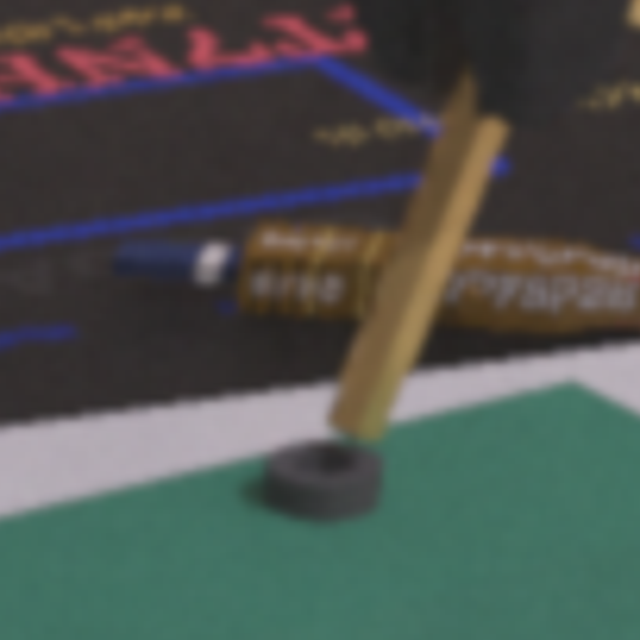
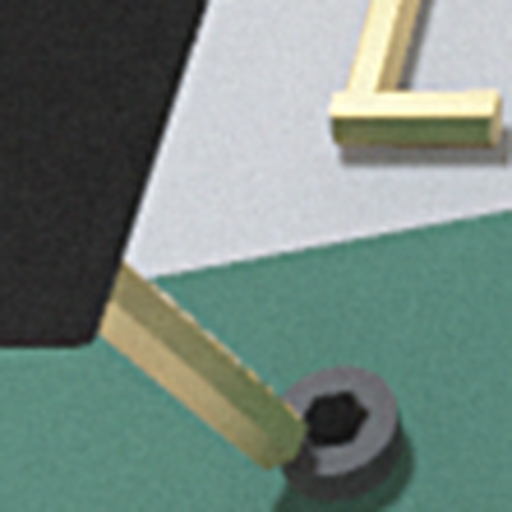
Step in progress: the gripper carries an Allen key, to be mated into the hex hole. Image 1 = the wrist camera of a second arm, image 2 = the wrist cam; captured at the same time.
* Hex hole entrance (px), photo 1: (324, 462)
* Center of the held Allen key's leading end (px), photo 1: (351, 434)
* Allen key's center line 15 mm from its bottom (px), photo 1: (429, 238)
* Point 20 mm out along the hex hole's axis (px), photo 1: (355, 200)
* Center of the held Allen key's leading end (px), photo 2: (281, 441)
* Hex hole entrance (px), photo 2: (333, 419)
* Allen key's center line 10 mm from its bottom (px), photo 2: (196, 368)
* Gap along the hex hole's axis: 0.9 mm
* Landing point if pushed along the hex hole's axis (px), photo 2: (283, 449)
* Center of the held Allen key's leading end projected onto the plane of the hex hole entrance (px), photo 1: (350, 445)
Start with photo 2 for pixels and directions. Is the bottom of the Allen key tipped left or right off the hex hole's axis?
Right
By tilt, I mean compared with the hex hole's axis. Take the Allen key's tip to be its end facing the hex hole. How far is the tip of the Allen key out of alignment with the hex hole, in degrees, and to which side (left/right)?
21.6 degrees, right
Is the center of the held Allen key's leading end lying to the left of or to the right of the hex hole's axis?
Left
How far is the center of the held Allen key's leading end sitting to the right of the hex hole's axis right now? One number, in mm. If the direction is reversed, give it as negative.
-3.8
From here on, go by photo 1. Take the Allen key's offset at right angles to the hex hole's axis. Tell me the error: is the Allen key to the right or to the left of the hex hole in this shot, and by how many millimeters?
To the right, 1.7 millimeters
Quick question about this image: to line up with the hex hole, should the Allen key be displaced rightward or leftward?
It should be displaced leftward.
